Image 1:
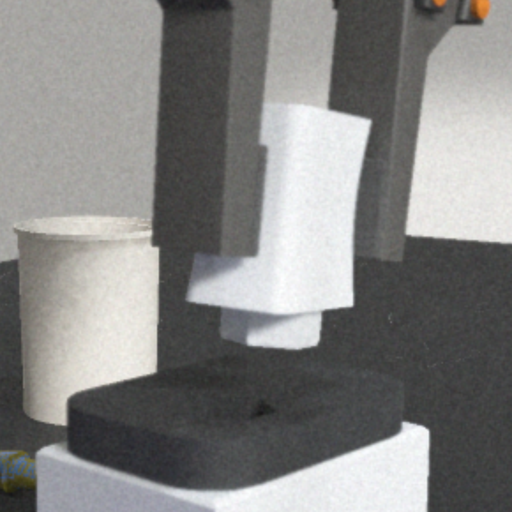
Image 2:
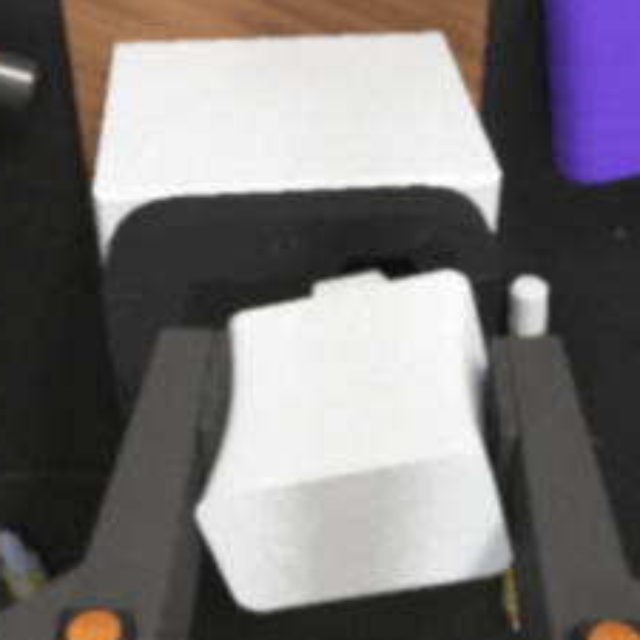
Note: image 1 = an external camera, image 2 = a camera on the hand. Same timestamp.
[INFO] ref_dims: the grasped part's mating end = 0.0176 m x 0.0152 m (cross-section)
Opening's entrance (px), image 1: x=227, y=408
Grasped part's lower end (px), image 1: x=269, y=341
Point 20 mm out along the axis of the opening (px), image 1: x=228, y=297
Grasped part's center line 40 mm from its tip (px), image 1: x=290, y=113
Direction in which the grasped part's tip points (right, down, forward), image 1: [-0.09, 0.99, 0.06]
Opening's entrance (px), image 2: x=376, y=301
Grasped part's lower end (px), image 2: x=359, y=319
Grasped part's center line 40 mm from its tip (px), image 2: x=355, y=532
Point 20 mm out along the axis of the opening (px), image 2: x=394, y=385
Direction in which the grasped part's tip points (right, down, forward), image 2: [0.03, -0.61, 0.79]
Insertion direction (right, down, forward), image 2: [-0.09, -0.60, 0.79]
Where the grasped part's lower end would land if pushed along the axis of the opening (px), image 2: x=350, y=269
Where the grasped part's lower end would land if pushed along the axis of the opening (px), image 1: x=268, y=410

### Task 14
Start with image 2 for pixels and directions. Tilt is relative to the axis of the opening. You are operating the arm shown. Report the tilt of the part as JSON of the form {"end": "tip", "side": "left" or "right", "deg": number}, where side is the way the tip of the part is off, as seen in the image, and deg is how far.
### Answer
{"end": "tip", "side": "right", "deg": 6.8}

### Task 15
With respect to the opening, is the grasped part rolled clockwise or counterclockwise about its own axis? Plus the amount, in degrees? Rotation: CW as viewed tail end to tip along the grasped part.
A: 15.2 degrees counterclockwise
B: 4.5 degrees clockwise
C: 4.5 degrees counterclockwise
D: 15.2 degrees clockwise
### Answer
A

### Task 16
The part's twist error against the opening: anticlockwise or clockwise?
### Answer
The twist error is anticlockwise.

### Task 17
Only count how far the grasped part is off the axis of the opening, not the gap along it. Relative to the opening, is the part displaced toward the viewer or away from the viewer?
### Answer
Toward the viewer
